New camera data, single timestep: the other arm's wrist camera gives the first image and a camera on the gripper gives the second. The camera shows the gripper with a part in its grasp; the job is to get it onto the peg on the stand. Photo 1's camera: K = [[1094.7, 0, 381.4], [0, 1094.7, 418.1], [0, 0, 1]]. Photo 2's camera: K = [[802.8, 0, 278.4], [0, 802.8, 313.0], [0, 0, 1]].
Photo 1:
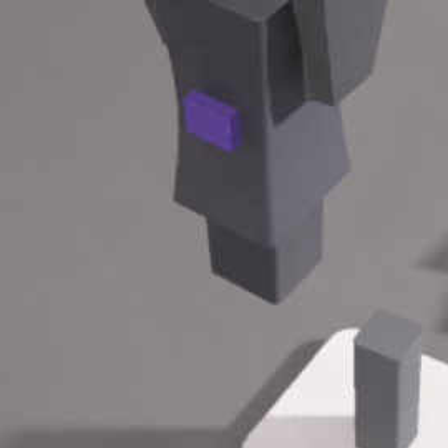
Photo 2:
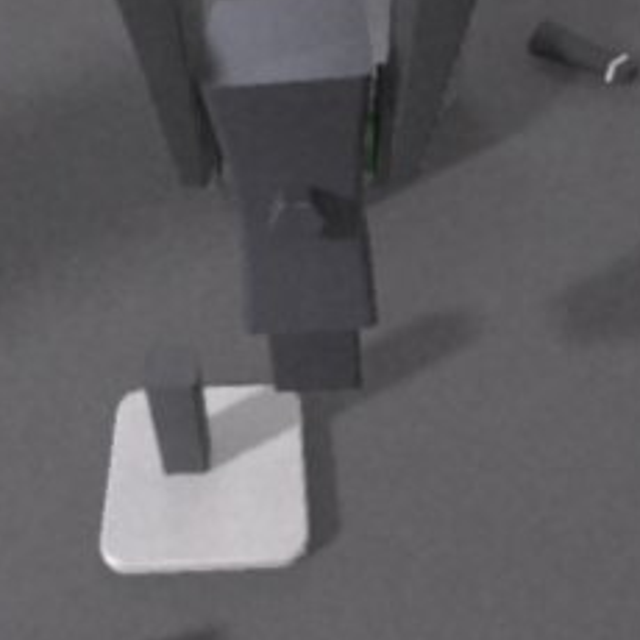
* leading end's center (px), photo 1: (267, 264)
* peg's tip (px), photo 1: (388, 334)
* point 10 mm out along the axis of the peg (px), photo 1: (388, 300)
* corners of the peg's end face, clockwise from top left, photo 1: (377, 307), (425, 326), (399, 361), (350, 341)
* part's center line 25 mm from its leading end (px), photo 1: (263, 178)
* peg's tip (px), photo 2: (170, 364)
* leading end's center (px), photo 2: (316, 359)
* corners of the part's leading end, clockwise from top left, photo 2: (275, 331), (357, 327), (361, 390), (273, 394)
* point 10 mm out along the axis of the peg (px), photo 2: (165, 334)
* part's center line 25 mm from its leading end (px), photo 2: (308, 273)
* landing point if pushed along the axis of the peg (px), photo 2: (316, 369)
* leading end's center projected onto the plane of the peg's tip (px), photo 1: (268, 275)
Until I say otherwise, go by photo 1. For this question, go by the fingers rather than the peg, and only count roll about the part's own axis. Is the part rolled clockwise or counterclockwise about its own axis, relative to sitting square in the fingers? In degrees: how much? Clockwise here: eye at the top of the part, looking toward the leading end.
0.3 degrees clockwise
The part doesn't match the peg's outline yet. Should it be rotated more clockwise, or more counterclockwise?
It should be rotated more counterclockwise.
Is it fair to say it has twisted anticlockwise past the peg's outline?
No
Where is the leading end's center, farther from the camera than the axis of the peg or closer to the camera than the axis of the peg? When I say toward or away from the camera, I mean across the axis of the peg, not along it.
farther
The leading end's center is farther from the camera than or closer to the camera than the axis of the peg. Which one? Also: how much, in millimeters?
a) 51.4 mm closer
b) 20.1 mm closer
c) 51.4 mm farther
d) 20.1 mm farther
d
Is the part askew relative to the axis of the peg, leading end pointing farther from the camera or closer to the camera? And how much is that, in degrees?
4.4 degrees farther
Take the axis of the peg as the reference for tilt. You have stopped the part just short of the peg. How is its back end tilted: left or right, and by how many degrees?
Right, 2.2°
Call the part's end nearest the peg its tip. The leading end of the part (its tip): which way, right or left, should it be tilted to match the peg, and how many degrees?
Right, 2.2°
